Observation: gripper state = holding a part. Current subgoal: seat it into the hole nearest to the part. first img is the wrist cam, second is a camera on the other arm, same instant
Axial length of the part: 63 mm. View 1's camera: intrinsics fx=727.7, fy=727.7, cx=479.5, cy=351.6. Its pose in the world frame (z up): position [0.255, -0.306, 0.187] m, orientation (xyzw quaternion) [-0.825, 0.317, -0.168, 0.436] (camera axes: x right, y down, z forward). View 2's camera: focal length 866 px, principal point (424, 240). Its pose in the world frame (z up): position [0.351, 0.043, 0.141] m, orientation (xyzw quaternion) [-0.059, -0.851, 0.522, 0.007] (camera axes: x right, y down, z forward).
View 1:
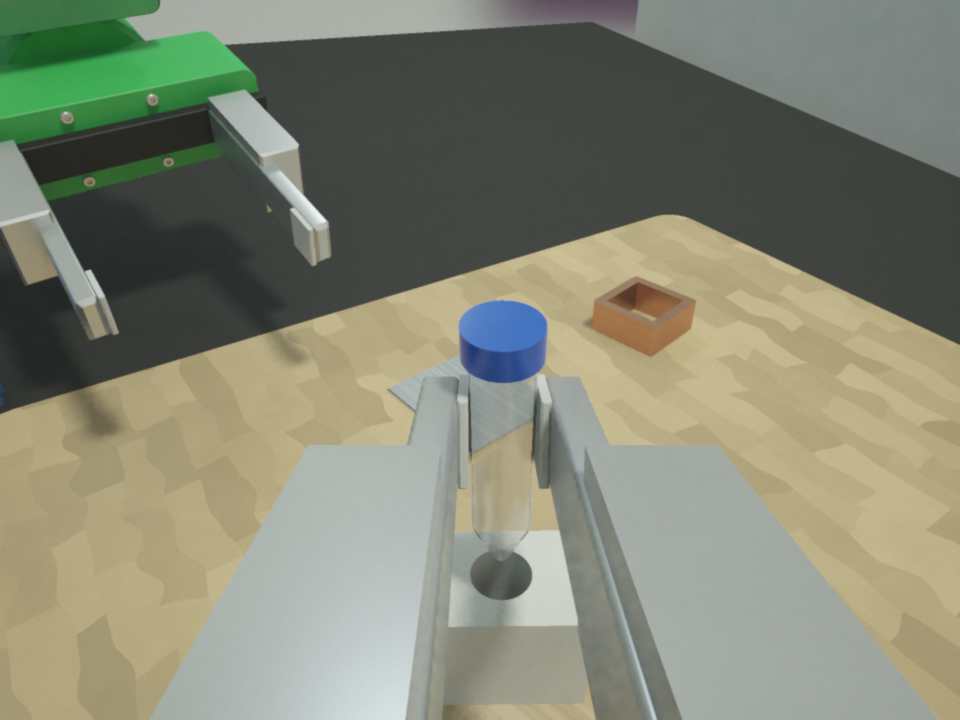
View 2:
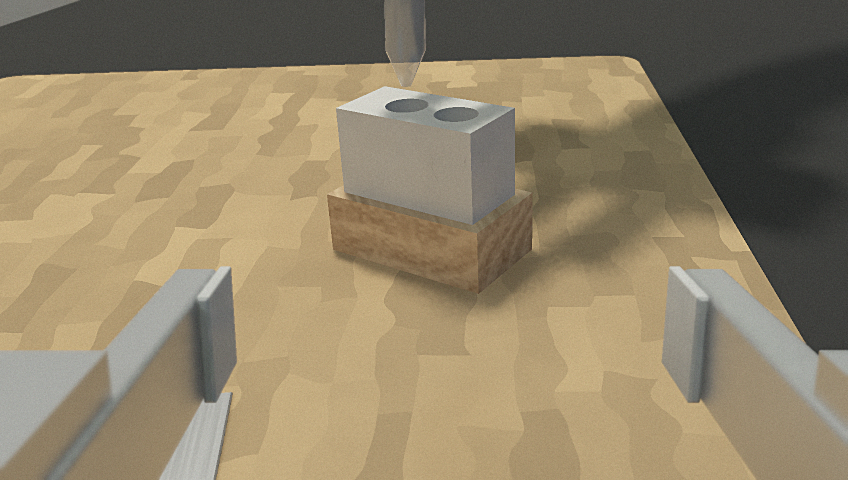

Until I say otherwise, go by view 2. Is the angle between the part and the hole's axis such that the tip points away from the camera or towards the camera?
towards

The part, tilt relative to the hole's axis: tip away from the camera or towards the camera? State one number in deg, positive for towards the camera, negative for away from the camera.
+2

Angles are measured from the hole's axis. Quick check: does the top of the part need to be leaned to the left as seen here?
Yes.

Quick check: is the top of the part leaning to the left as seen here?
No.
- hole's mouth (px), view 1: (501, 573)
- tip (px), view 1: (501, 554)
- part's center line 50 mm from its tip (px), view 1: (502, 383)
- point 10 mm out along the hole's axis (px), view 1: (501, 544)
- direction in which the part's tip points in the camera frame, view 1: [0.01, 0.79, 0.61]
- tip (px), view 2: (406, 85)
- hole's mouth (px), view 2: (406, 105)
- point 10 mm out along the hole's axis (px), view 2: (405, 75)
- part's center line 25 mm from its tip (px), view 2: (404, 6)
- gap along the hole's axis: 6.7 mm
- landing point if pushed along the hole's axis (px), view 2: (407, 105)
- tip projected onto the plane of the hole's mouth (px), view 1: (500, 574)

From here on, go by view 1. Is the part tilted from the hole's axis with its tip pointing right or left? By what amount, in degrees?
right, 1°
